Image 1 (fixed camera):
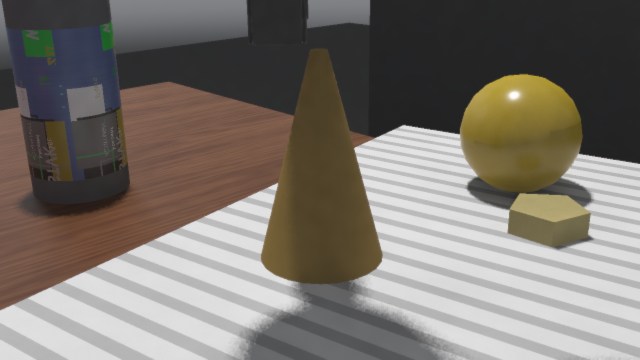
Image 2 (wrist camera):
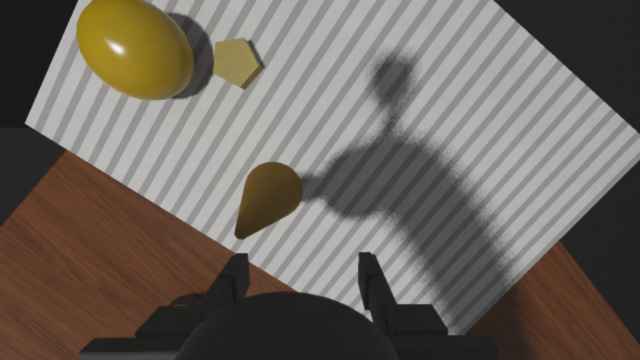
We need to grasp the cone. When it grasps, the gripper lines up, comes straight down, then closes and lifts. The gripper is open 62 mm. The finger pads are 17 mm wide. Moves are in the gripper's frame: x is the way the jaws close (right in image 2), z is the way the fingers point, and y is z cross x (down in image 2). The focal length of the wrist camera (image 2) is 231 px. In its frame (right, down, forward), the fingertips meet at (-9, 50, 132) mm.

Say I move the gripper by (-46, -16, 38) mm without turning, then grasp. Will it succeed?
Yes.

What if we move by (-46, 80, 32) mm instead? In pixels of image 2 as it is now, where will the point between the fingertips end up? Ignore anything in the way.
(249, 337)

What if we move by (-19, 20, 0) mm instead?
(272, 299)

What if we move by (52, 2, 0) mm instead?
(395, 271)

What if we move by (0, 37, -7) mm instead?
(304, 332)

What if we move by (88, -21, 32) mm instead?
(433, 212)

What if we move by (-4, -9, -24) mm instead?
(290, 279)

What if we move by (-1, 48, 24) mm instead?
(306, 309)

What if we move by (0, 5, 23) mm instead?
(306, 254)
